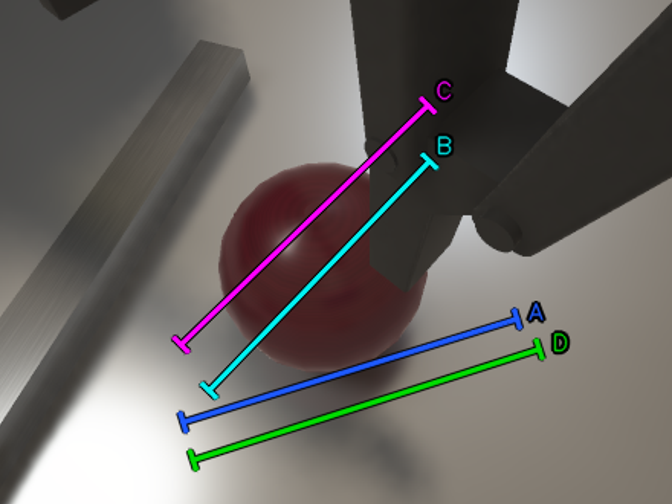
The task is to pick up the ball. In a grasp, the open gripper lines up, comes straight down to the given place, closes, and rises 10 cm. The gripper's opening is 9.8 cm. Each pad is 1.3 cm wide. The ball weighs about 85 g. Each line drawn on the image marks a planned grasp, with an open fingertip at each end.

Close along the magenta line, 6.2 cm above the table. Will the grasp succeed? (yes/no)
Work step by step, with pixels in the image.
Open fingertips: (180, 344) and (427, 105)
Way in: clear.
The fingers overlap it by 0.3 cm from their tips.
They meet a corner or a slope.
That's too steep for friction to hold.
Answer: no
